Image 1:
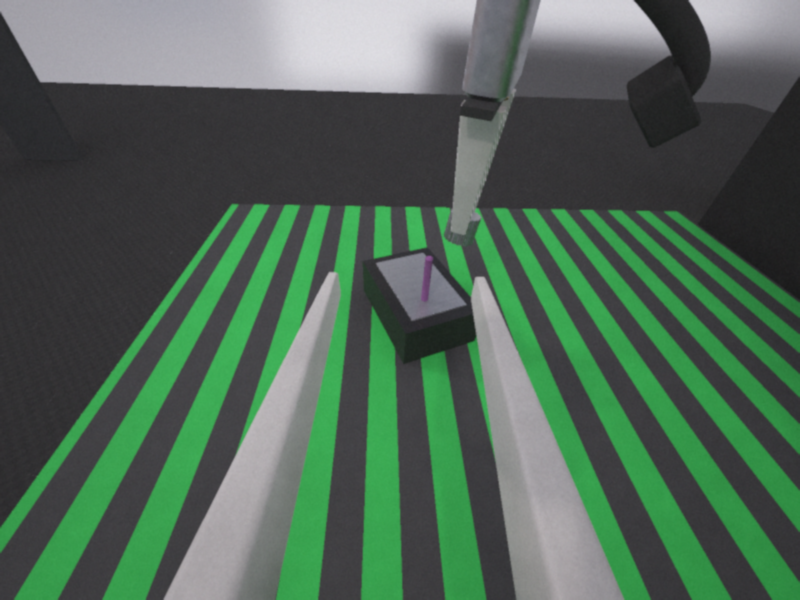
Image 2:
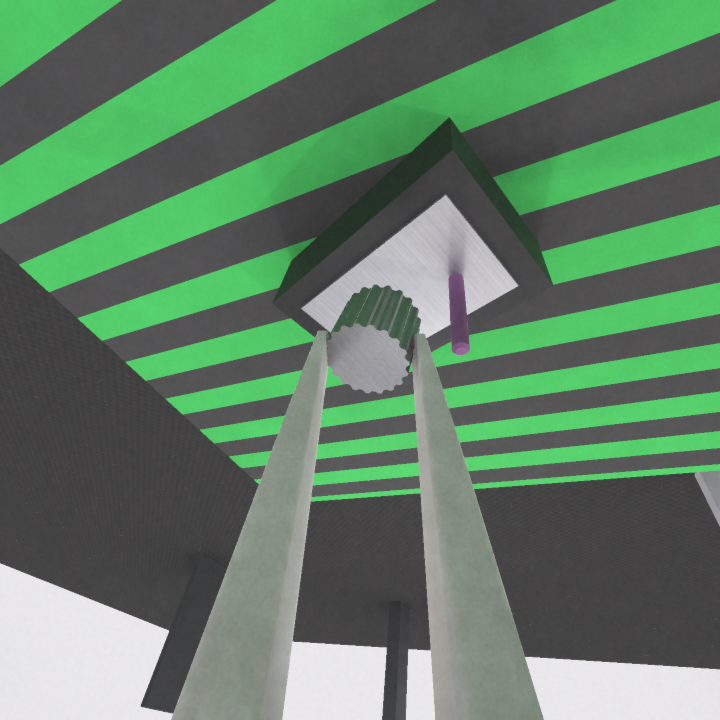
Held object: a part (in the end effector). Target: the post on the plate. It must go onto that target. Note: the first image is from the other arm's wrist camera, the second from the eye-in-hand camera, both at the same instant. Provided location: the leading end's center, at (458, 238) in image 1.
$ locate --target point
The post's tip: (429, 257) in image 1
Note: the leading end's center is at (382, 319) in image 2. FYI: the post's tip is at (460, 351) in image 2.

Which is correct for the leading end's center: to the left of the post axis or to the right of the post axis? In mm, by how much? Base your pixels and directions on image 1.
right, 21.8 mm

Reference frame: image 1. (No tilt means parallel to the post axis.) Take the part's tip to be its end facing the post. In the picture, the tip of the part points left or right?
left

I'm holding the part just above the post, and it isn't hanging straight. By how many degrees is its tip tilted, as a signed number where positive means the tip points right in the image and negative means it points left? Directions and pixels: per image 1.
-8°

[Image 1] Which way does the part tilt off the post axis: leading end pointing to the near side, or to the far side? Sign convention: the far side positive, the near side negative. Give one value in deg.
-6

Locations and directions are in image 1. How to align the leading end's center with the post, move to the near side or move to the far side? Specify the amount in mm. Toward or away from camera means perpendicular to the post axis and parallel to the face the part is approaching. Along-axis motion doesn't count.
near side, 25.8 mm

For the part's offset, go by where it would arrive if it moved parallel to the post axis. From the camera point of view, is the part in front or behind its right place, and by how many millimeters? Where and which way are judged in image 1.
Behind, 25.8 mm
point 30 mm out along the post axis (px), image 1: (433, 225)
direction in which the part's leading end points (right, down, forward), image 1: [-0.18, 0.79, 0.59]
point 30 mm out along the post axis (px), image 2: (465, 416)
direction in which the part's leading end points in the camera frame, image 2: [0.26, -0.61, 0.75]
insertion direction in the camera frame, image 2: [0.12, -0.71, 0.70]
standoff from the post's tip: 5.1 mm
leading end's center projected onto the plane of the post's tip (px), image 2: (383, 309)
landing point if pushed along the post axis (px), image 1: (457, 243)

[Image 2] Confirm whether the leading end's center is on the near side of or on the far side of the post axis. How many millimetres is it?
near side, 19.2 mm

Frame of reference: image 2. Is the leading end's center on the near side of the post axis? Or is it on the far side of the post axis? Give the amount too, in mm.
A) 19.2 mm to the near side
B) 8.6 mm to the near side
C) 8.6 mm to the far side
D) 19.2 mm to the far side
A
